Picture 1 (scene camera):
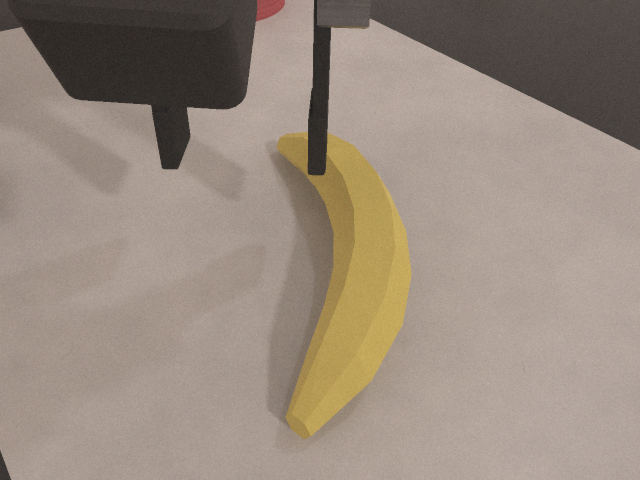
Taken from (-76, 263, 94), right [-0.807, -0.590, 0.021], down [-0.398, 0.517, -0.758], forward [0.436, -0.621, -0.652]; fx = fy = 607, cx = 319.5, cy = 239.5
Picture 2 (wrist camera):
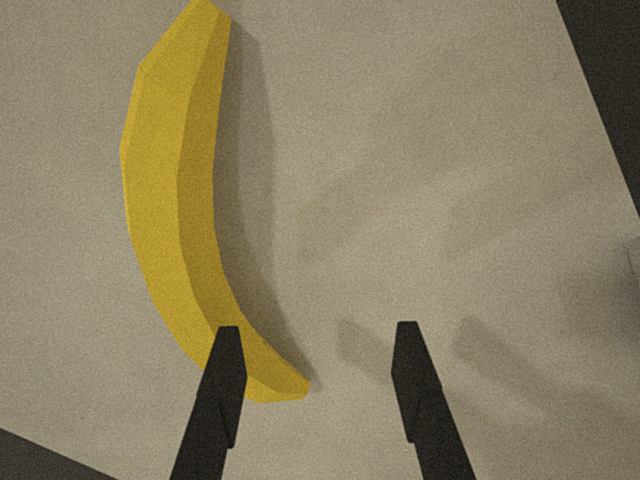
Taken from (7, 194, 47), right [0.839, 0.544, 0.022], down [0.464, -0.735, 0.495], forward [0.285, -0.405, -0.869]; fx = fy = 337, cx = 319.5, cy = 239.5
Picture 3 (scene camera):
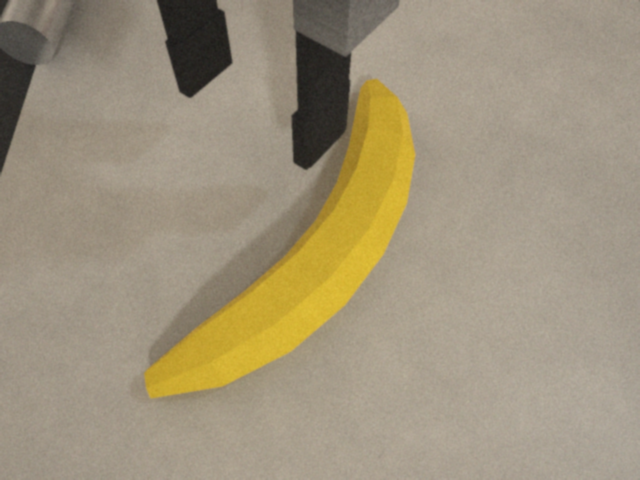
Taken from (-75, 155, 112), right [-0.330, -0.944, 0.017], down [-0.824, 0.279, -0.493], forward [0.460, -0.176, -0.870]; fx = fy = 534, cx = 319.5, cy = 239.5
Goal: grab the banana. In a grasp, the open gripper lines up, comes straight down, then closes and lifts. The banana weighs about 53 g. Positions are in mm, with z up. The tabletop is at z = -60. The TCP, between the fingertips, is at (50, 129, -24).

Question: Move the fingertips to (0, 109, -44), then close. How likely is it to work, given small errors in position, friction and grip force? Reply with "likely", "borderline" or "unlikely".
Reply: borderline
